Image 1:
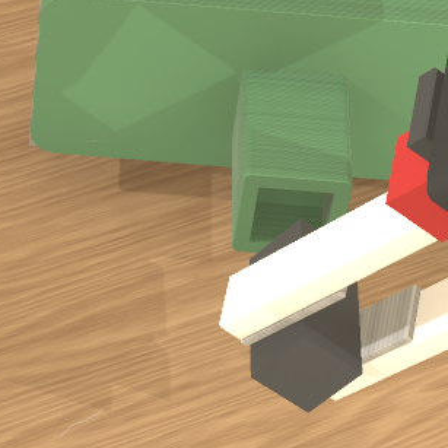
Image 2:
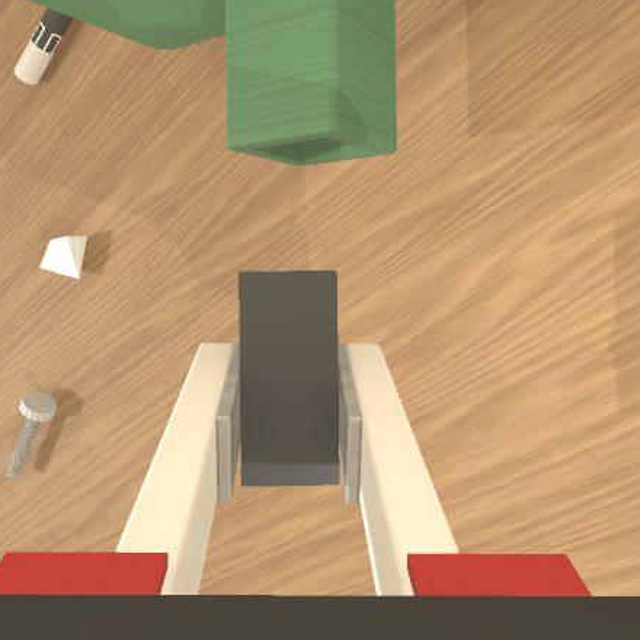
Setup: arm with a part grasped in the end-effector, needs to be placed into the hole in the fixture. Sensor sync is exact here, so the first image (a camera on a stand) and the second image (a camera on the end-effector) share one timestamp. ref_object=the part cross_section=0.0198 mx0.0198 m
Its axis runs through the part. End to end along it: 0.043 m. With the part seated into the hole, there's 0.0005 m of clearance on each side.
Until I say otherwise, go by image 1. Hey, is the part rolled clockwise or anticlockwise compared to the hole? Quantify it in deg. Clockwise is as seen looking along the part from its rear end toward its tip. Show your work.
Across its tip, its midline runs from [274, 239] to [330, 274]
Matched to the hole, that would run from [265, 253] to [340, 260]
So it's rolled about 35° clockwise
=> 35° clockwise
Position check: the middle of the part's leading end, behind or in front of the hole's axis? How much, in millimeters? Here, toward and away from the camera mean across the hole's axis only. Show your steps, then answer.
Image 1: tip at [302, 257], hole at [291, 217]
Image 2: tip at [288, 271], hole at [313, 151]
Let g be the gap along the axis, d the offset away from image 1's camera, and s the offset to the right in image 1
s ≈ 2.7 mm
In image 1 it looks 10.5 mm out along the axis: 0.68 g + 0.73 d = 10.5
In image 2 it looks 25.5 mm out along the axis: 0.98 g + 0.15 d - 0.13 s = 25.5
Solving: g = 28.2 mm, d = -11.9 mm
=> 11.9 mm in front
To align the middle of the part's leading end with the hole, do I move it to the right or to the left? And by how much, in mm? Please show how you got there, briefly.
Tip at [302, 257], hole at [291, 217]
Gap along the axis ≈ 28.1 mm
Pushed straight in, it lands at [300, 185]
Its miss has a component of 9.8 px to the right
Scale that way ≈ 3.67 px/mm
Offset = 9.8 / 3.67 = 2.7 mm
=> 2.7 mm left
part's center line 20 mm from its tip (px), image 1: [304, 310]
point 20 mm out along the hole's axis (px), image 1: [292, 268]
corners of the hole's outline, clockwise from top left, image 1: [258, 187], [334, 193], [323, 247], [249, 241]
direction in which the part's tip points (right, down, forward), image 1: [0.09, -0.69, 0.72]
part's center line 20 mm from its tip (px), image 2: [289, 363]
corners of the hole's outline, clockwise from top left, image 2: [251, 149], [328, 137], [374, 152], [302, 162]
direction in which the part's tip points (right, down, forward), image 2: [-0.01, -1.00, 0.01]
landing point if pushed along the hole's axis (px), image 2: [286, 141]
